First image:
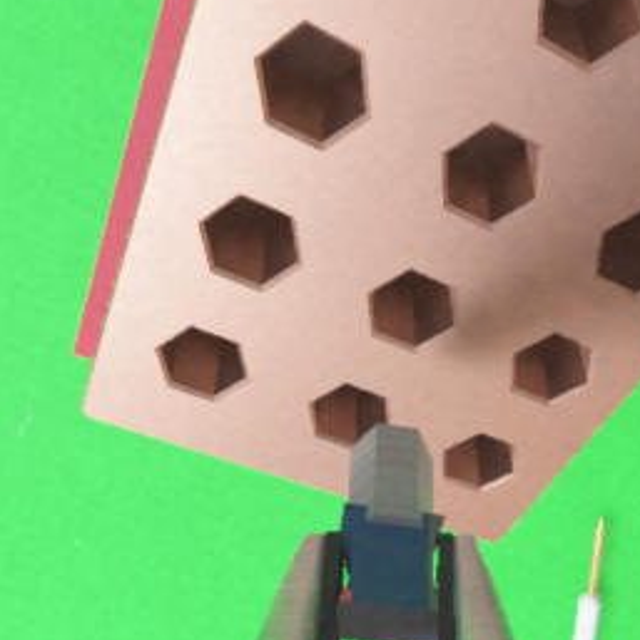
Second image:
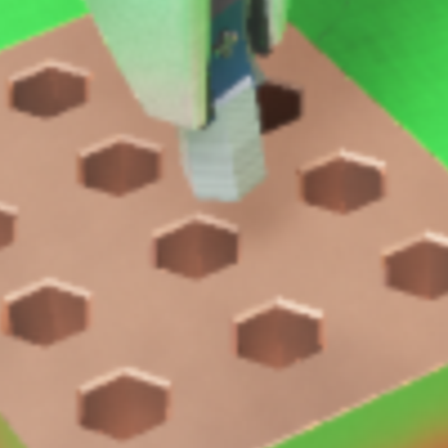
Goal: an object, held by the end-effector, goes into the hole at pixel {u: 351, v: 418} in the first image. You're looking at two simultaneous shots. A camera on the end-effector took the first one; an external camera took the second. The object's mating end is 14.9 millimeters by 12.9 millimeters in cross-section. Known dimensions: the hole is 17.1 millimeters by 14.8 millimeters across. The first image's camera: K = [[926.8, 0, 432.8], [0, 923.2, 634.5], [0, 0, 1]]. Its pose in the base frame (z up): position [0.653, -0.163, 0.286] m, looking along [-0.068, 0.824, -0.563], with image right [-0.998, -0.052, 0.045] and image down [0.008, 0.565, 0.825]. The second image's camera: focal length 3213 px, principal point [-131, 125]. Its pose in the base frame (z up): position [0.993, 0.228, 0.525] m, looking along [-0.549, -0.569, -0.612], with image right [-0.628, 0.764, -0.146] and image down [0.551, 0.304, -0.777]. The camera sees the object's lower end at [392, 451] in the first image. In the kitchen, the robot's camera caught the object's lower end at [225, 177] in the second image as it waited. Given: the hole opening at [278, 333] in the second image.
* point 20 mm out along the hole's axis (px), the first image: [350, 488]
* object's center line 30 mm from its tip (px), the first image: [389, 579]
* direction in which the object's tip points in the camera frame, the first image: [-0.01, -0.81, 0.58]
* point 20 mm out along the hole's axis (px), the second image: [270, 248]
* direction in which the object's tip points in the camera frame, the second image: [0.18, 0.76, 0.62]
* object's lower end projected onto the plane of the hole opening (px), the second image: [235, 280]
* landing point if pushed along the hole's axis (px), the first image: [389, 362]
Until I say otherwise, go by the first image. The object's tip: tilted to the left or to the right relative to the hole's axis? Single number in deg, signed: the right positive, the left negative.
2
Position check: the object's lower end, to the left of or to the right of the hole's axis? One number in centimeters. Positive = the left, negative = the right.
-0.79
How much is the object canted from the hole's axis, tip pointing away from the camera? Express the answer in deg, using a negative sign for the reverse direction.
1
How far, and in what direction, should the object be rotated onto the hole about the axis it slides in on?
17 degrees clockwise
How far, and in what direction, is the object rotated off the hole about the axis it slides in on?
17 degrees counterclockwise
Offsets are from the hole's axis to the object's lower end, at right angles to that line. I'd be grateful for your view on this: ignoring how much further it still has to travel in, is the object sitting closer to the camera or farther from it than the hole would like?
closer
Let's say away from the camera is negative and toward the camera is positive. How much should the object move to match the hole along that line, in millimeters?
-14.4 mm
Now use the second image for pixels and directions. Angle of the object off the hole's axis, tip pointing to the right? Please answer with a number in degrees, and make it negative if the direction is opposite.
2
